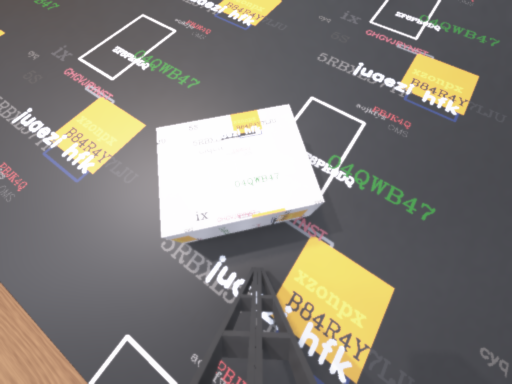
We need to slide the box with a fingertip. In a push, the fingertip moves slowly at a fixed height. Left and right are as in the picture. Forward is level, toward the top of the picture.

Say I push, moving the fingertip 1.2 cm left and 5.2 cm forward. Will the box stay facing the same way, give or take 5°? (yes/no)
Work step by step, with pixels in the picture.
The push goes from (257, 271) to (241, 198).
In the picture, it goes mostly up.
The center of mass is at (236, 174). Projected to the push's height, it's at (238, 180).
The push's line passes through the center of mass.
Pushing up, through the center of mass, slides it with almost no turn.
Answer: yes
